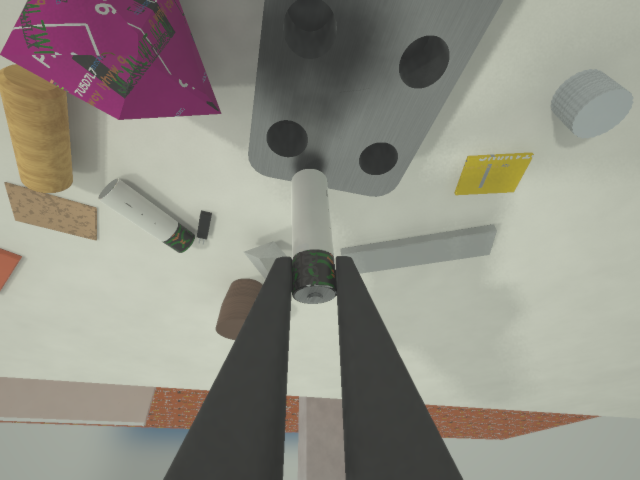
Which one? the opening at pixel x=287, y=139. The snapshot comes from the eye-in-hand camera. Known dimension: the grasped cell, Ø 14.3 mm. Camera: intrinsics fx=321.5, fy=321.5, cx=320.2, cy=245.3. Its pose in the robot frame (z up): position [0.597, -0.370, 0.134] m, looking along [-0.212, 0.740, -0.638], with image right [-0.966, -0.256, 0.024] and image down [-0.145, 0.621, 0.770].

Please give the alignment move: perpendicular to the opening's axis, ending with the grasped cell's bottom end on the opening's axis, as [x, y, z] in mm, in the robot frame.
[11.6, -13.3, 0.0]
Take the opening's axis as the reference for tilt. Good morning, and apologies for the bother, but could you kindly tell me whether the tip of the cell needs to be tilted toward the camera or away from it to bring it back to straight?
Away
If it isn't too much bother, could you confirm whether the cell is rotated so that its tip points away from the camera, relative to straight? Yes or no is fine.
No
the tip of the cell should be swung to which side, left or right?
right
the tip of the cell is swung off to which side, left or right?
left
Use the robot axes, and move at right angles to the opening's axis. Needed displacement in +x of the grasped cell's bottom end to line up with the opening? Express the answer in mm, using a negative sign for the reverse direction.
12
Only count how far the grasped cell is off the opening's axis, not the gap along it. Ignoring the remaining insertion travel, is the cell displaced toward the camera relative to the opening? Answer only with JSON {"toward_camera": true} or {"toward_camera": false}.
{"toward_camera": false}
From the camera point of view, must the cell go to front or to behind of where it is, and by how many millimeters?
To front, 15 mm
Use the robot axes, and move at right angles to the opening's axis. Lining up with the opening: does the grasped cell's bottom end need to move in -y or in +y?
-y
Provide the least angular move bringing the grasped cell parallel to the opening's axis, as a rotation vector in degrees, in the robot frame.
[5, 3, 0]
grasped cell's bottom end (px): [309, 181]
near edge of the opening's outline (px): [287, 120]
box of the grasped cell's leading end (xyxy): [291, 168, 326, 193]
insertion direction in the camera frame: [-0.02, -0.77, 0.64]
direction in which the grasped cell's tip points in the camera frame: [-0.05, -0.83, 0.55]
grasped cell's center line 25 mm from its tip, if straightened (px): [309, 227]
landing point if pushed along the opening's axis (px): [309, 173]
